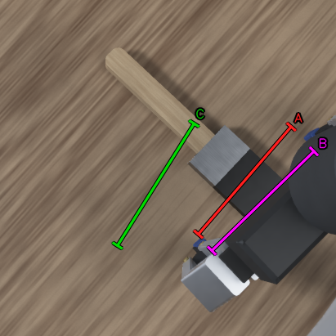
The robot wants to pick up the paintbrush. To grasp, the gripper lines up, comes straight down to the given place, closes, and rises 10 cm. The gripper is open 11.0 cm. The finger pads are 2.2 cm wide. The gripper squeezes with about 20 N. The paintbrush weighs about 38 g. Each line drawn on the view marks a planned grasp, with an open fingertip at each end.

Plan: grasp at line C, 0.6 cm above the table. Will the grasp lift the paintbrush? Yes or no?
No
